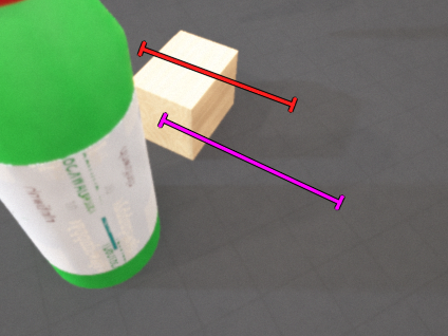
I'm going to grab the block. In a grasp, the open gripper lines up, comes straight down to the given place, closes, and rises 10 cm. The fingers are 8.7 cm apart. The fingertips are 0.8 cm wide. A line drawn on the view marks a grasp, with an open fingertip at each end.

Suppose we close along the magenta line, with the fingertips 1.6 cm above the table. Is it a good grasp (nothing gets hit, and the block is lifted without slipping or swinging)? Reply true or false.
false
